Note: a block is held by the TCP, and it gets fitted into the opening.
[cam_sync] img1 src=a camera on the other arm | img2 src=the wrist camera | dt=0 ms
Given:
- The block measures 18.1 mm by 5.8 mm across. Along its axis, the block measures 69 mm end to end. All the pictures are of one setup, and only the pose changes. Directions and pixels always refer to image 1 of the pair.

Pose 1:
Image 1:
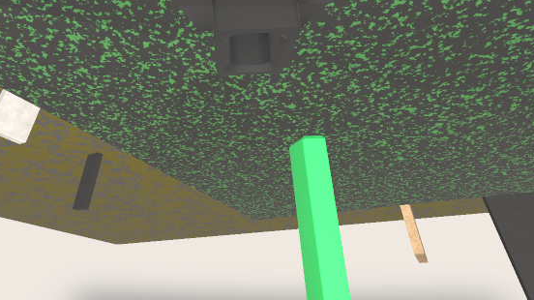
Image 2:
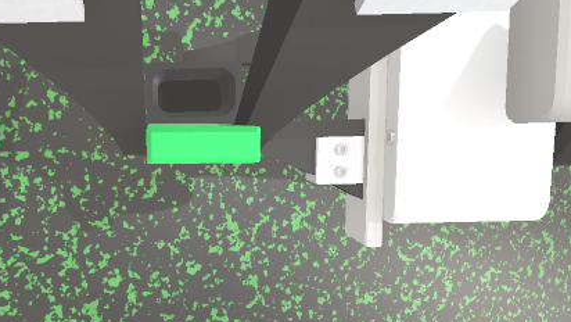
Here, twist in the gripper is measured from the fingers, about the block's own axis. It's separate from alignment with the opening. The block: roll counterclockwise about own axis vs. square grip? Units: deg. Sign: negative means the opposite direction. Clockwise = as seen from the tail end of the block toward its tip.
-1

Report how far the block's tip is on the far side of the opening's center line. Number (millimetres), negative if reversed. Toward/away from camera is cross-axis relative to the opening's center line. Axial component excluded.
9.1

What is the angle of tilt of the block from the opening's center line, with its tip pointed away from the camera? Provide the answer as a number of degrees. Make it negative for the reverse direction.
0

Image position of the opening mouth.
(252, 55)

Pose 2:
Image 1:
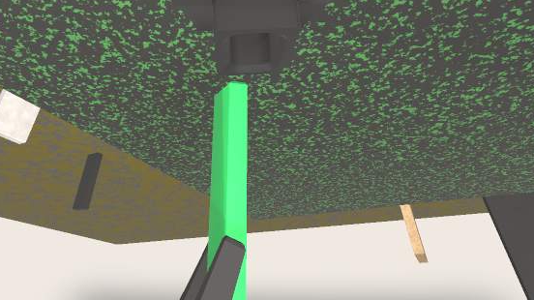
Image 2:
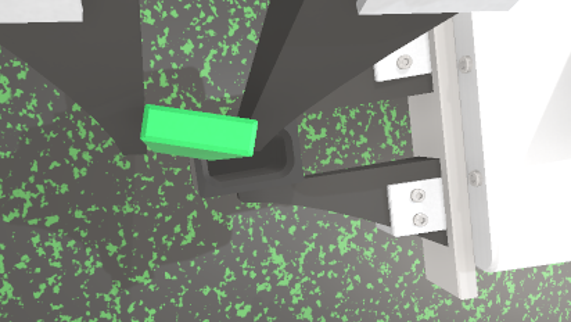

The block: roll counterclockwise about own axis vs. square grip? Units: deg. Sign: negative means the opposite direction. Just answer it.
-10

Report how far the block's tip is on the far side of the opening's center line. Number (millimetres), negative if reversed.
19.0

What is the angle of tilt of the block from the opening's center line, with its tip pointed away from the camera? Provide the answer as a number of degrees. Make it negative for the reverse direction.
-1

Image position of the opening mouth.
(252, 55)

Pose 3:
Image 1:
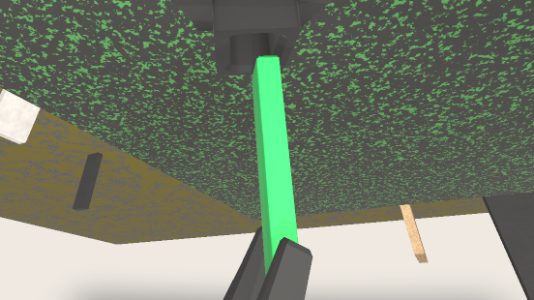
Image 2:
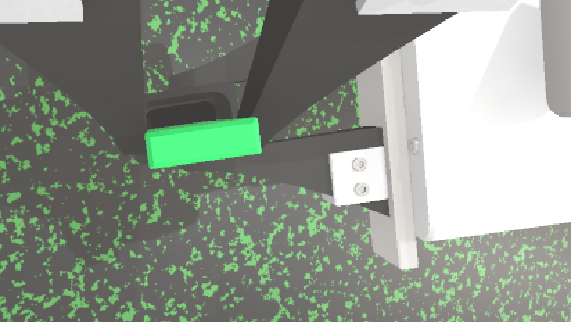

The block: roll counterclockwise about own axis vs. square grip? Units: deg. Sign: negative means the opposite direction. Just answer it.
7

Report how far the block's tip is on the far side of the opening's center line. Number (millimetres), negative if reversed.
3.0

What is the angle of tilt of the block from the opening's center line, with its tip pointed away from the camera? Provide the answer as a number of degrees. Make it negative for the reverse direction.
0

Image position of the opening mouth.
(252, 55)

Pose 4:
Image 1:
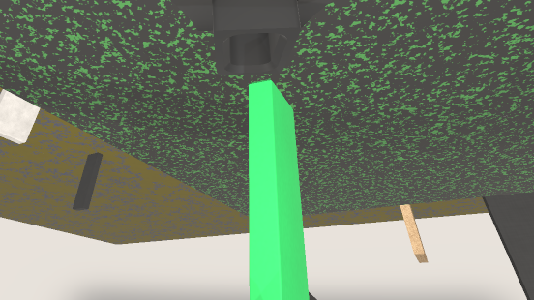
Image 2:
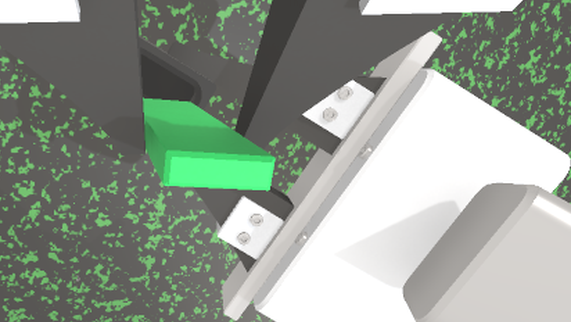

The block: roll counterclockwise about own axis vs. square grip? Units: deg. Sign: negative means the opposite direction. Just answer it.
-7

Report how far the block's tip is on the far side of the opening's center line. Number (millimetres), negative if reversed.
-3.9

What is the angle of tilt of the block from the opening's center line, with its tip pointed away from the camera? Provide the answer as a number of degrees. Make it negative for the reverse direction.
11

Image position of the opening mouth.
(252, 55)

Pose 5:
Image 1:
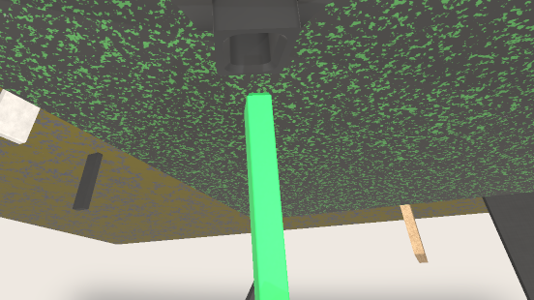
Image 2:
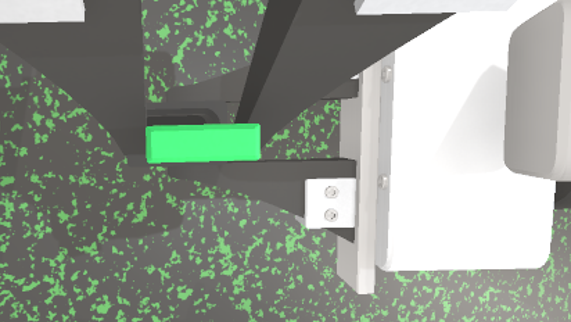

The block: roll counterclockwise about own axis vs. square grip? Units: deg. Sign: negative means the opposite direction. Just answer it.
0

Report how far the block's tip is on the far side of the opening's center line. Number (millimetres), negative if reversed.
0.0

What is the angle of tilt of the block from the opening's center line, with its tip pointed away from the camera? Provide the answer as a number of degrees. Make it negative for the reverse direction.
0

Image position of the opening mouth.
(252, 55)
